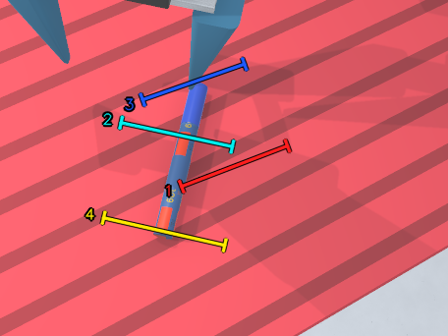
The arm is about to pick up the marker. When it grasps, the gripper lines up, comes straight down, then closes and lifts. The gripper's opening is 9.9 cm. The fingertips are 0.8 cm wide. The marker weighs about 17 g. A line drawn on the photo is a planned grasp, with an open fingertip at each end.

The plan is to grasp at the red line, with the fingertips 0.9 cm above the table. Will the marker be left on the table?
Yes.
